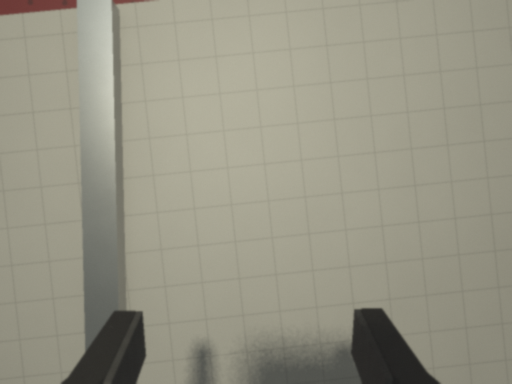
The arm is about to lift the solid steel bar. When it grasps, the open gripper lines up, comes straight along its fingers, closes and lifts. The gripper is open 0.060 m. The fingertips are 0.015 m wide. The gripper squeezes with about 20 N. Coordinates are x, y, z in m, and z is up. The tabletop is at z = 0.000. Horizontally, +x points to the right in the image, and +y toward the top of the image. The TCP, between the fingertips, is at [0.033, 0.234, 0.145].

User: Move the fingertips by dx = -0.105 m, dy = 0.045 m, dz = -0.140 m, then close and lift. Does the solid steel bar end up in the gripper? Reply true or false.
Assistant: true

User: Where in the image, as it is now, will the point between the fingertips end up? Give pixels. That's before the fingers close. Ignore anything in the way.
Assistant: [77, 183]
